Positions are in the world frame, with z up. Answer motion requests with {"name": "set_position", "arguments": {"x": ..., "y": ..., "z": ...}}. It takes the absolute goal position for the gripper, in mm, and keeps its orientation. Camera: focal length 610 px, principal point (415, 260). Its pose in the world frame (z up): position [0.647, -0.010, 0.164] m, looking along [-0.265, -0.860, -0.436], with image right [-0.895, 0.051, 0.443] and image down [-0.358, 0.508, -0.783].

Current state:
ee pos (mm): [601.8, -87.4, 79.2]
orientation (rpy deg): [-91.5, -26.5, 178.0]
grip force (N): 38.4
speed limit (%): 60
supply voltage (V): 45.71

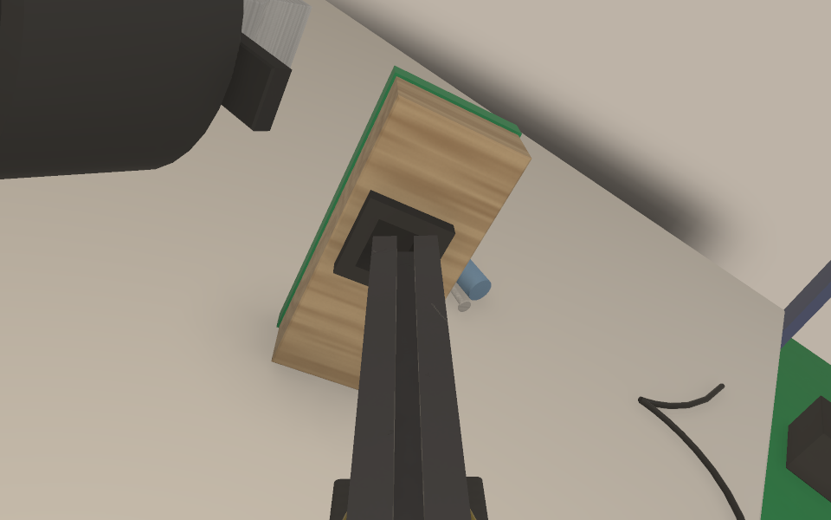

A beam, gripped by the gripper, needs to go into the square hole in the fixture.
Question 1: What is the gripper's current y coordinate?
-87.4 mm
